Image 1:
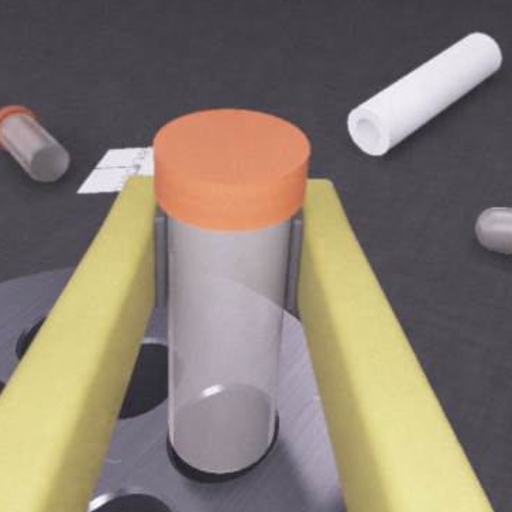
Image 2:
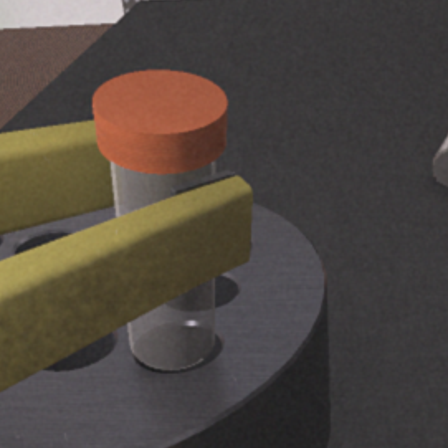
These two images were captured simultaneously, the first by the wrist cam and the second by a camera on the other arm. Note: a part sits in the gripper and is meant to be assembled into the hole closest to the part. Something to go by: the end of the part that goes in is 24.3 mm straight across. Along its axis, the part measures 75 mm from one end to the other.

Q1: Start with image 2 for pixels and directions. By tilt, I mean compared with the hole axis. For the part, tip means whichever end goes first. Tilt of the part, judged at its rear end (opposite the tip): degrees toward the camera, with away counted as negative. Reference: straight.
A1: 12°
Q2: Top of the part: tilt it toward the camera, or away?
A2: Away
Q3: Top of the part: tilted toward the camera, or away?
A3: Toward
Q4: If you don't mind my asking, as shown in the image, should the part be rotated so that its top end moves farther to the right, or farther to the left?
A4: Its top end should move 5° farther to the left.
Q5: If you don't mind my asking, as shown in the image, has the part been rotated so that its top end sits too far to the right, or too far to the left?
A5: Its top end sits 5° too far to the right.
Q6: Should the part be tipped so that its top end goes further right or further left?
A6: left
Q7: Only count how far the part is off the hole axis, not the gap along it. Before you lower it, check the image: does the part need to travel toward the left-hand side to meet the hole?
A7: No
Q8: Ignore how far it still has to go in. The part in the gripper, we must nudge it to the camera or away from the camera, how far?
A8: Away from the camera, 1 mm.
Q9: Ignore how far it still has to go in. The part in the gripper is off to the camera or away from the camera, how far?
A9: To the camera, 1 mm.
